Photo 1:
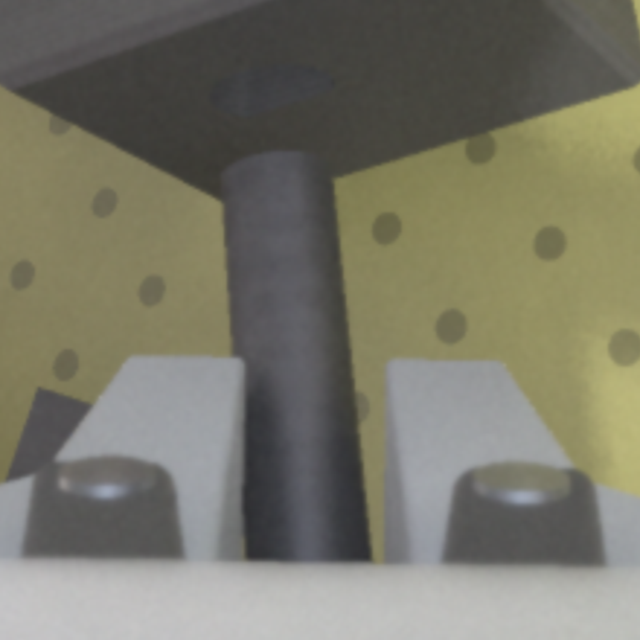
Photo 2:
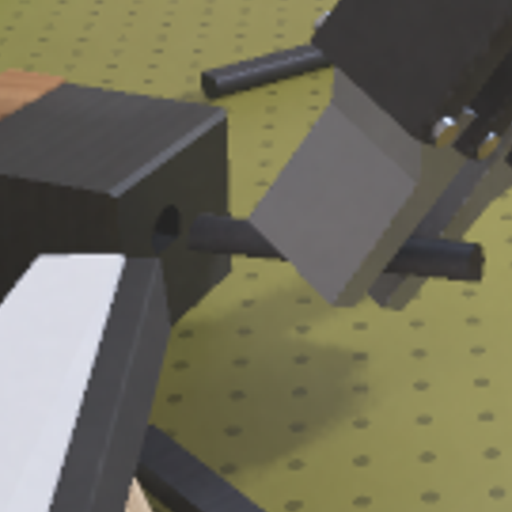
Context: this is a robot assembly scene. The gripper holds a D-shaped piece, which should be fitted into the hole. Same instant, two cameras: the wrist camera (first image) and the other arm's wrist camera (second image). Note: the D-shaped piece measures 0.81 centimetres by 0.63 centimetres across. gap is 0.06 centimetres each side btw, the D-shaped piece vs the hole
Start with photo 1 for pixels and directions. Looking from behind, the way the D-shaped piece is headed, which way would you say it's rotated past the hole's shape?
Clockwise.
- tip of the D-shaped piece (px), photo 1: [276, 176]
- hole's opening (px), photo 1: [272, 91]
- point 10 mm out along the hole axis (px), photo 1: [286, 221]
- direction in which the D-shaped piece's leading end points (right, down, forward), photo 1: [-0.08, -0.82, 0.57]
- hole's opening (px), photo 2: [166, 231]
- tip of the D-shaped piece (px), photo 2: [199, 237]
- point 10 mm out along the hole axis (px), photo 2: [218, 241]
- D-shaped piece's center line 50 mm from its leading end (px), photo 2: [474, 267]
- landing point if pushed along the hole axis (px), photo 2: [165, 231]
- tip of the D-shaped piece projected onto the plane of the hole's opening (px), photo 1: [267, 92]
